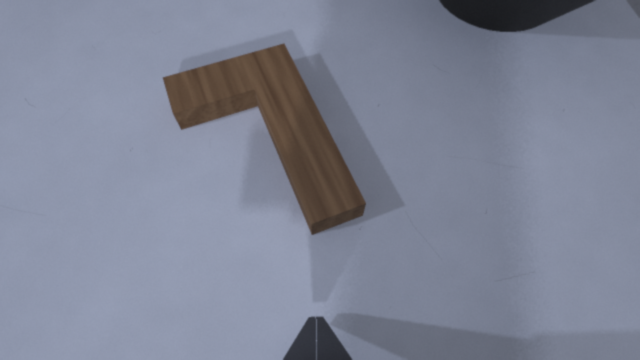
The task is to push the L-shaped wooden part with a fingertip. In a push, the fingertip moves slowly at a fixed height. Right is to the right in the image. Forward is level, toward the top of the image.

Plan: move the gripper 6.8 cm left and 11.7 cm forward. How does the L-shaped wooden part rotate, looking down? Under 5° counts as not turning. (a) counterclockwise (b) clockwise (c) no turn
b

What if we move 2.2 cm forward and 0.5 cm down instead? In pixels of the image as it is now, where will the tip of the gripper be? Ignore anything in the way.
(316, 270)

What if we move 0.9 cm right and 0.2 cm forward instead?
(338, 316)

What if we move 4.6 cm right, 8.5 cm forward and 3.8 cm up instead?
(422, 99)

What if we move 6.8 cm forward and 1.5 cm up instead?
(316, 162)
